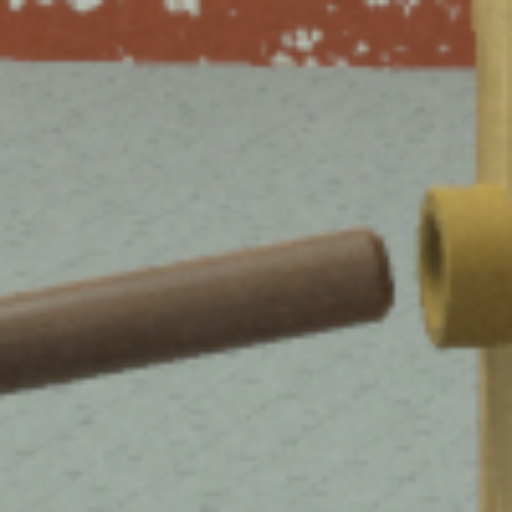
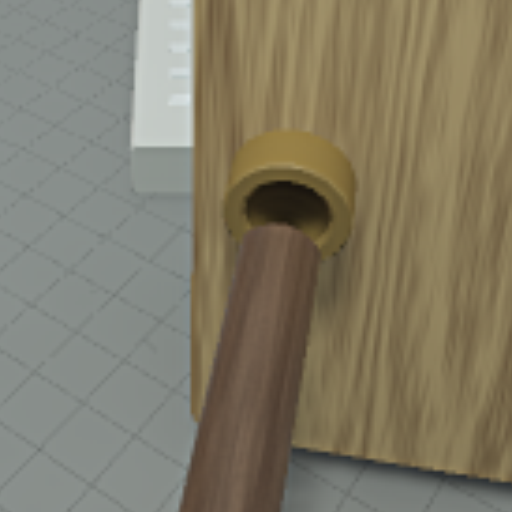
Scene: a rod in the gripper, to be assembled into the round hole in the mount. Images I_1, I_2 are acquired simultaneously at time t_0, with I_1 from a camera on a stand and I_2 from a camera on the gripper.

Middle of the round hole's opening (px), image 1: (432, 268)
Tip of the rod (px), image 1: (387, 270)
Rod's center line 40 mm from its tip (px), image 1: (36, 339)
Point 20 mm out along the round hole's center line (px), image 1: (257, 277)
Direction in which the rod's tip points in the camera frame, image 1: [0.92, -0.18, 0.34]
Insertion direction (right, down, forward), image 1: [0.92, -0.03, 0.40]
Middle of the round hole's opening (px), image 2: (286, 217)
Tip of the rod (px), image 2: (282, 242)
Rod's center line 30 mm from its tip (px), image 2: (243, 442)
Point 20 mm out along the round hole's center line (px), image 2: (270, 322)
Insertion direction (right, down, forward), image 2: [0.19, -0.49, 0.85]
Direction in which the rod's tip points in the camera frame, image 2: [0.23, -0.61, 0.76]
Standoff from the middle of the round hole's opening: 5.1 mm
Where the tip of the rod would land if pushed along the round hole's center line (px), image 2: (286, 217)
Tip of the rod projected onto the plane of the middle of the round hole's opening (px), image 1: (431, 268)
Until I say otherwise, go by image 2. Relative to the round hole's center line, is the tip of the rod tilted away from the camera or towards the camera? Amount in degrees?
Towards, 9 degrees
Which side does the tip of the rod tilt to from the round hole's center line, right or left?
Right
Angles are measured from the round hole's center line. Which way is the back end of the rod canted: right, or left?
It's canted left.
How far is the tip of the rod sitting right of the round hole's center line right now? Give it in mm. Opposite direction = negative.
-0.1
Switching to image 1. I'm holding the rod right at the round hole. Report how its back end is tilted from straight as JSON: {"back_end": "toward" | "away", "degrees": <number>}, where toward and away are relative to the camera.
{"back_end": "away", "degrees": 4}
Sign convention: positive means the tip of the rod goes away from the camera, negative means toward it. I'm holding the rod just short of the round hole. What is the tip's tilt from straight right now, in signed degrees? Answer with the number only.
-4
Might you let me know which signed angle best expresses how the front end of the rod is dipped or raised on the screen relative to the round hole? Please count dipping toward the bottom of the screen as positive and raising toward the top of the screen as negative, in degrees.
-8°
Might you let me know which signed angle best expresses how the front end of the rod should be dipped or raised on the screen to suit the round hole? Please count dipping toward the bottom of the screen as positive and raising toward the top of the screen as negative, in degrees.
+8°
